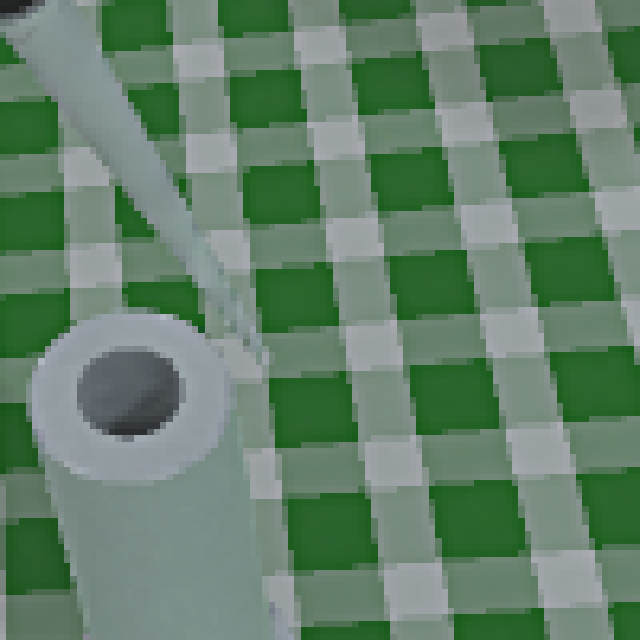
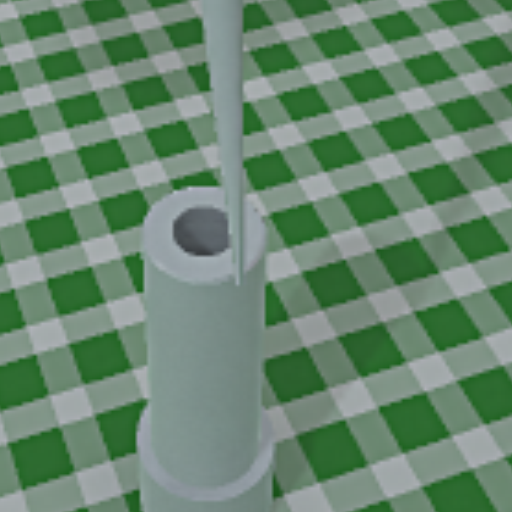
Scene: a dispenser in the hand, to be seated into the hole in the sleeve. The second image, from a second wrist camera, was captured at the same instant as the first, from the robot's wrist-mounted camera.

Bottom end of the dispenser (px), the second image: (239, 283)
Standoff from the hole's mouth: 1.9 mm
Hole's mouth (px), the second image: (204, 230)
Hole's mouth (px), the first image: (129, 391)
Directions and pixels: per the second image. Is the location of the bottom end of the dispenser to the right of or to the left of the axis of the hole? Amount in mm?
Right, 4.4 mm
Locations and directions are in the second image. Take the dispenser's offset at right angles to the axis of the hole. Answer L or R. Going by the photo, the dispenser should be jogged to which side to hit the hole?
L
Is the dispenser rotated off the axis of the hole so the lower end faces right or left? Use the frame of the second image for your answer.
Right
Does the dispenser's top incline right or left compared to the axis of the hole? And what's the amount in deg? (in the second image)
Left, 4°
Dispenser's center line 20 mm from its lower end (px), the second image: (230, 134)
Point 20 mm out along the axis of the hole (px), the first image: (95, 233)
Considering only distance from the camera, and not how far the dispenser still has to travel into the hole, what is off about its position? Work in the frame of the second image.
It is too close to the camera
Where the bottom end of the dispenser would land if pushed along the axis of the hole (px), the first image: (265, 373)
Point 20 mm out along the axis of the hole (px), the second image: (203, 116)
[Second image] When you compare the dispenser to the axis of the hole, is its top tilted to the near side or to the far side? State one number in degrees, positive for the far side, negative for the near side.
16
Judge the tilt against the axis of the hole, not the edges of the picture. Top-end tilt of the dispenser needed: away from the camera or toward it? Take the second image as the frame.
The top end needs tilting 16° toward the camera.
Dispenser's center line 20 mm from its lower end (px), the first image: (159, 201)
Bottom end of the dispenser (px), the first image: (263, 359)
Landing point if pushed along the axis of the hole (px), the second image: (239, 293)
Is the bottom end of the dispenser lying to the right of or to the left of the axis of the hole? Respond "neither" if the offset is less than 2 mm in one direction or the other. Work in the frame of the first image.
Right
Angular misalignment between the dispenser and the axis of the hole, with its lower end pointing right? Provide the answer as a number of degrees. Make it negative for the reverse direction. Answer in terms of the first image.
16
